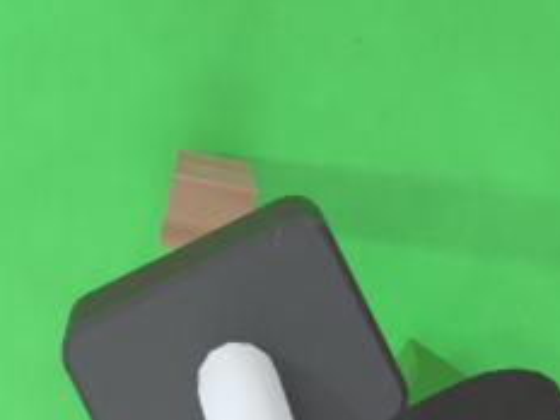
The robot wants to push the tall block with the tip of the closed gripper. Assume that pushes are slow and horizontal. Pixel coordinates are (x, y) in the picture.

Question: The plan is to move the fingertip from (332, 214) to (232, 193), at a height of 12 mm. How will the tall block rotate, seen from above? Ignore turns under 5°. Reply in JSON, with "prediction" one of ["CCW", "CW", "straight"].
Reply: {"prediction": "straight"}
